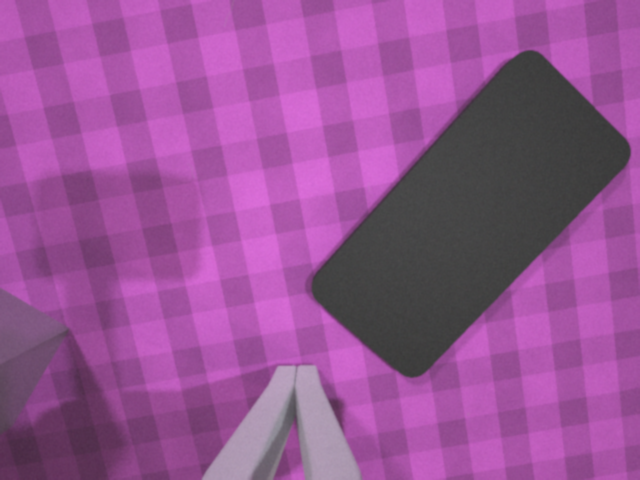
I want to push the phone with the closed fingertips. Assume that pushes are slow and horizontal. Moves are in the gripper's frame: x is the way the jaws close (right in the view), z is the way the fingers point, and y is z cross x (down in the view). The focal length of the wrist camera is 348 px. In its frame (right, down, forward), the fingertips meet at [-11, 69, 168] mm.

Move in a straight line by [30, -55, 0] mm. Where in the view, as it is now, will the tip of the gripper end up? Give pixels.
[360, 269]

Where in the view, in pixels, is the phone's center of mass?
[464, 221]

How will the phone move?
It slides, and turns clockwise by about 10° (seen from above).
